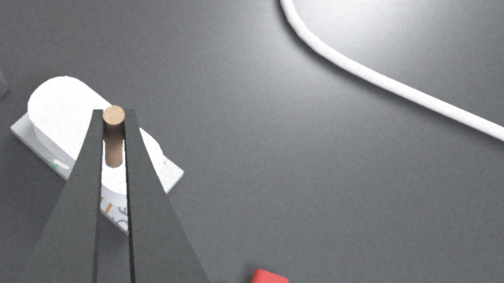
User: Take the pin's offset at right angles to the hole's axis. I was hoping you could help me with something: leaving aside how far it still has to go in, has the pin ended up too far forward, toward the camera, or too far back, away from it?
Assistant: forward
